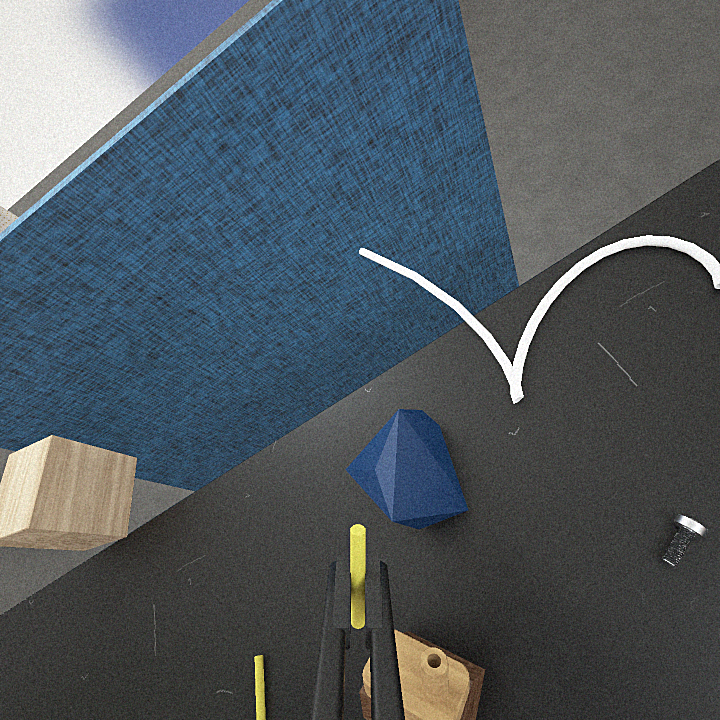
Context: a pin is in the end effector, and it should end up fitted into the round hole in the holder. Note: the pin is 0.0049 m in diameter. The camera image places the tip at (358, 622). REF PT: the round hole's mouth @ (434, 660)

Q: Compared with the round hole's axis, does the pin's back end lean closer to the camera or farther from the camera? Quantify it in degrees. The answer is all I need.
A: farther, 2.3°
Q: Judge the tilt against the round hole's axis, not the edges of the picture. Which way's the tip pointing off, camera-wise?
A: Toward the camera.
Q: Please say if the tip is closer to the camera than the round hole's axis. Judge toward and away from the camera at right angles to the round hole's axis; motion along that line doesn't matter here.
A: yes
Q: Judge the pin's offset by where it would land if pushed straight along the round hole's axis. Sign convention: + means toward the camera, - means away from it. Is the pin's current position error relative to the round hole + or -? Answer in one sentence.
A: The error is +.
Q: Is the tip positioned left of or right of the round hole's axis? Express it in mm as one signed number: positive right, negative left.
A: -26
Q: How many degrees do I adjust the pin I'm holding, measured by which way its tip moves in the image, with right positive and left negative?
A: 5.6°
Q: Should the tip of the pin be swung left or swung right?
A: It should be swung right.
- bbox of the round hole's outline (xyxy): [427, 653, 441, 668]
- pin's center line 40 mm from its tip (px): (357, 531)
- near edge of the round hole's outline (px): (435, 668)
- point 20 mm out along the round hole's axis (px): (432, 624)
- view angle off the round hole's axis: 32.2°
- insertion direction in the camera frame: [0.10, 0.93, 0.36]
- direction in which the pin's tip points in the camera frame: [0.00, 0.95, 0.33]
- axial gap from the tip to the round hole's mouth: 28 mm
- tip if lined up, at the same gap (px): (431, 608)
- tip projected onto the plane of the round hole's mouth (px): (365, 675)
